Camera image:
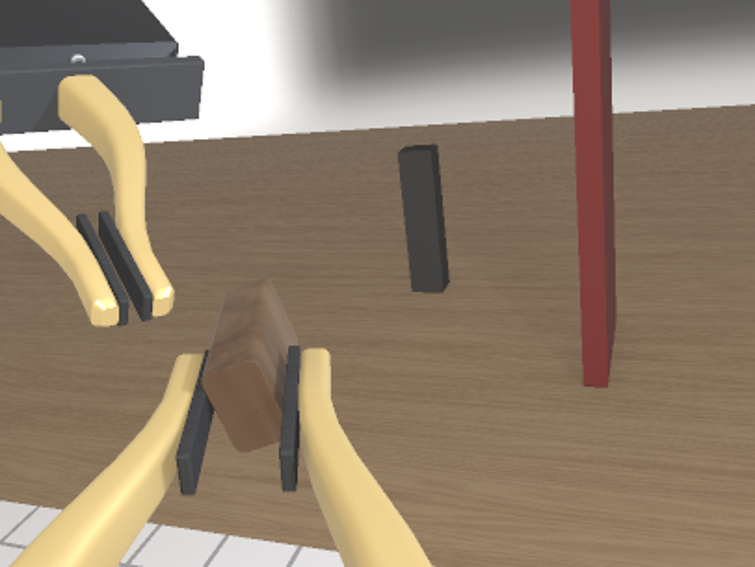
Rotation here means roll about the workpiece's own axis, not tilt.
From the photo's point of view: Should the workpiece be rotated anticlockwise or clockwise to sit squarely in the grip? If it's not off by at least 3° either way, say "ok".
Clockwise
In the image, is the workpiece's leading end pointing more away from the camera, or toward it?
Away
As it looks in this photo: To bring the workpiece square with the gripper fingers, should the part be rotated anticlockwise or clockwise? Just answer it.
Clockwise
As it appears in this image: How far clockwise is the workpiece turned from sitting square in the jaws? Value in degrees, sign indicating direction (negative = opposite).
-19
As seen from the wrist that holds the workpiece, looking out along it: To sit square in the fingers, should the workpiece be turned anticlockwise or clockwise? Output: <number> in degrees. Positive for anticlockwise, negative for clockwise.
-19
